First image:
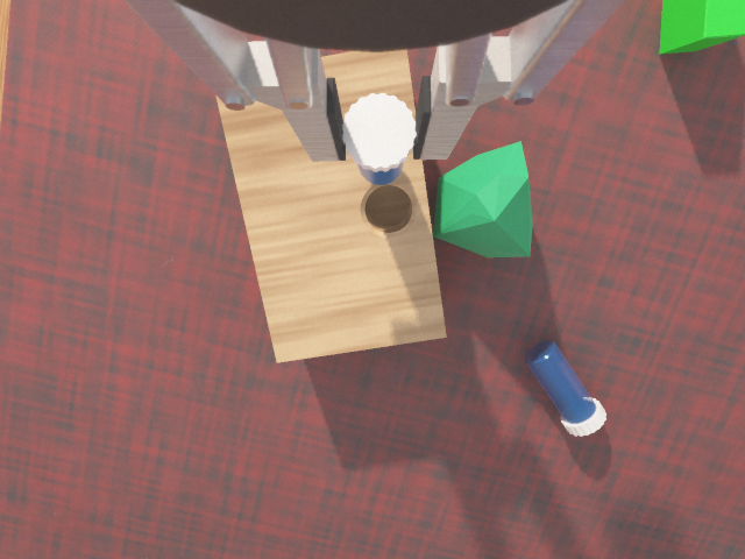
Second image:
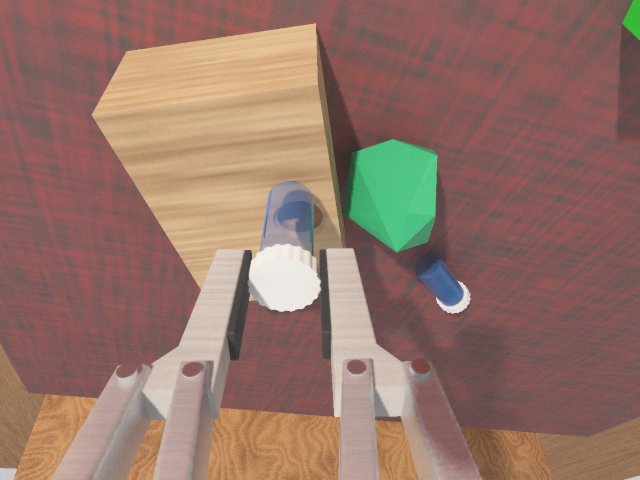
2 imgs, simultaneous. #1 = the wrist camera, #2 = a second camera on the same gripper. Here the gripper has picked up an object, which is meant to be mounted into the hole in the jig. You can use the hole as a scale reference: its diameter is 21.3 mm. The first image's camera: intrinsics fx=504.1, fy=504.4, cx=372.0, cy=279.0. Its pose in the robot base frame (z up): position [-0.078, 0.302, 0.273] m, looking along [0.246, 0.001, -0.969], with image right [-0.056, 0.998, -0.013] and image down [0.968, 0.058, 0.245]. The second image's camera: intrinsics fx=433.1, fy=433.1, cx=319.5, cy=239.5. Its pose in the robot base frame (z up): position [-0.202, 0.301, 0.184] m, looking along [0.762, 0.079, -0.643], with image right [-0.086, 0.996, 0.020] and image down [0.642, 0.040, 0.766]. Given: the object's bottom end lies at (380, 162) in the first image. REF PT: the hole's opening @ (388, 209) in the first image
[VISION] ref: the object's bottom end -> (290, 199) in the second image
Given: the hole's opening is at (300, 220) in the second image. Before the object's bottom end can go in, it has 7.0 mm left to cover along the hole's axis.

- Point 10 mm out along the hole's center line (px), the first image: (389, 212)
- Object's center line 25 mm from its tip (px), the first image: (380, 149)
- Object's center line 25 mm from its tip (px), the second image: (288, 235)
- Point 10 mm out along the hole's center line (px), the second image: (299, 236)
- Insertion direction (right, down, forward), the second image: [-0.02, -0.77, 0.64]
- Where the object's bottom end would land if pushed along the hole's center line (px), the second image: (291, 187)
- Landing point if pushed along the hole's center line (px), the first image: (380, 162)

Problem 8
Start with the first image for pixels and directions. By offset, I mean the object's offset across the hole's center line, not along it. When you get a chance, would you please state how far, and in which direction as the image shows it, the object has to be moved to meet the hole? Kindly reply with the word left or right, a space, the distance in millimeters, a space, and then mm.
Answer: right 3.7 mm

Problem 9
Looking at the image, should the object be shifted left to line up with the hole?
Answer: No

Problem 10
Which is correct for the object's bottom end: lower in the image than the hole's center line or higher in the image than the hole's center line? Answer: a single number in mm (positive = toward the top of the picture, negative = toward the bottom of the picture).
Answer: 20.6

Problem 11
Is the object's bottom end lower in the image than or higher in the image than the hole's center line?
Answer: Higher

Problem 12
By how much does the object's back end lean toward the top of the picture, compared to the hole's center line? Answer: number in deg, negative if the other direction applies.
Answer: 12

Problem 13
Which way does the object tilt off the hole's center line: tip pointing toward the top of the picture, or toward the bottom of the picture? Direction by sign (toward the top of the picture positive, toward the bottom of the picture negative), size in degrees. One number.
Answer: -12

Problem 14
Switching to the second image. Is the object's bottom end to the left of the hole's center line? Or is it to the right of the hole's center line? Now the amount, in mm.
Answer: 4.3 mm left

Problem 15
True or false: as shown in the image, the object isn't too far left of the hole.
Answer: False
